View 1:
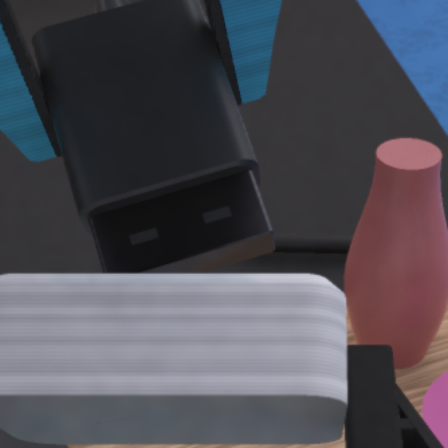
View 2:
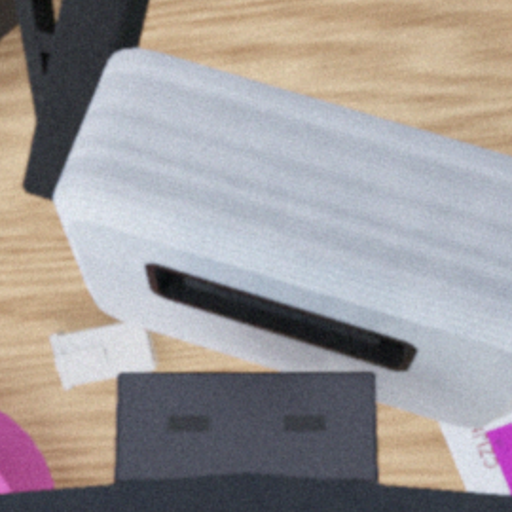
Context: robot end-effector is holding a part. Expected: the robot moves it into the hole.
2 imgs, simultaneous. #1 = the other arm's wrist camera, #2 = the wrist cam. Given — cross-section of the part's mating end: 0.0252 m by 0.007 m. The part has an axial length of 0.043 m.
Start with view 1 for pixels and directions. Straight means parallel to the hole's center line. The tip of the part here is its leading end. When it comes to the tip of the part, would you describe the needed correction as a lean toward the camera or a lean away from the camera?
Away
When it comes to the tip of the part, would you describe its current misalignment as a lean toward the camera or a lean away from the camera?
Toward
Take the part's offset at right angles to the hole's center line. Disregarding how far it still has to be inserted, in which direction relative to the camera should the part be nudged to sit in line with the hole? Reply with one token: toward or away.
toward
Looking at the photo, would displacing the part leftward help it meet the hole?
Yes
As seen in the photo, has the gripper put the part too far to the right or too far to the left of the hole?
It has put it too far to the right.
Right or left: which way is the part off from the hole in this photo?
It's off to the right.
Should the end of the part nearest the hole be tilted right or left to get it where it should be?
left
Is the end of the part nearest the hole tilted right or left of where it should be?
right
